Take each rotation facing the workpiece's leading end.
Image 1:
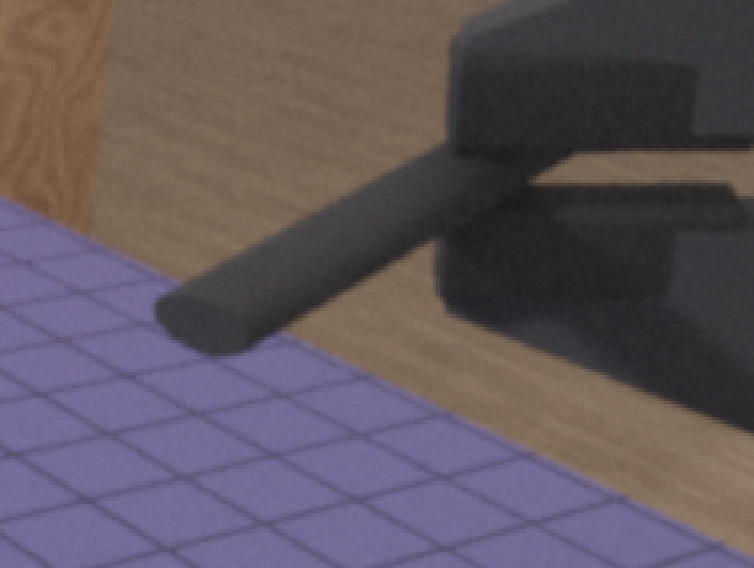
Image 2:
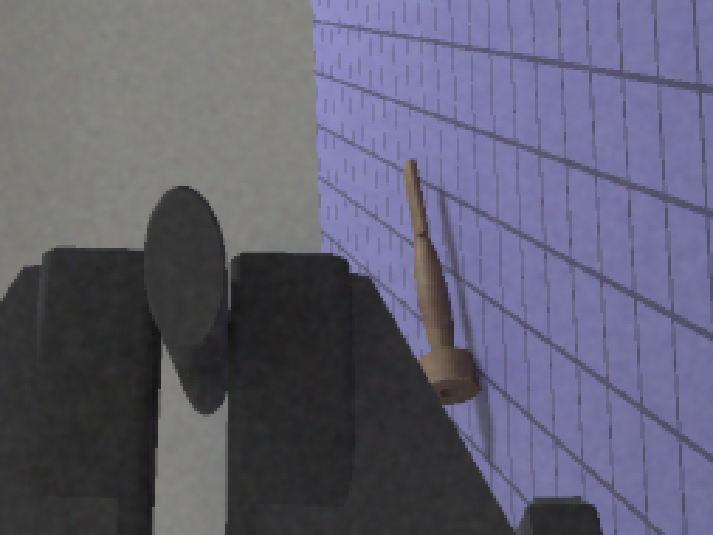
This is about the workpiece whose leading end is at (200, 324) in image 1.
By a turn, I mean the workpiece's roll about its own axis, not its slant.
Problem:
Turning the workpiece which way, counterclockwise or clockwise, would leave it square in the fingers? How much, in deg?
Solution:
counterclockwise, 4.2°
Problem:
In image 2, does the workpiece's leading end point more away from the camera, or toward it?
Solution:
away
